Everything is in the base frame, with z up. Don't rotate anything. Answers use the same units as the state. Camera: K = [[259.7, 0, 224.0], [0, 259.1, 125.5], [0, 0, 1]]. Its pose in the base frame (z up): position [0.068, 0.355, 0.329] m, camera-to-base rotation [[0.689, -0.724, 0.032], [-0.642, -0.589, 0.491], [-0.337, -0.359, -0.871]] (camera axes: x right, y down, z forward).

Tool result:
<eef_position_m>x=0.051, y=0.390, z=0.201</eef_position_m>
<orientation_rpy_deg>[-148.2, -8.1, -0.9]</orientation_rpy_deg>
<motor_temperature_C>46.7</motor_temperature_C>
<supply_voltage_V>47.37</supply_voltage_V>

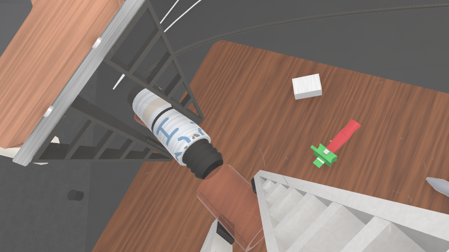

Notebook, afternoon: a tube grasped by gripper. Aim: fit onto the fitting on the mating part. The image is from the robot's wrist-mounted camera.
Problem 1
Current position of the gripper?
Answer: x=0.051, y=0.390, z=0.201
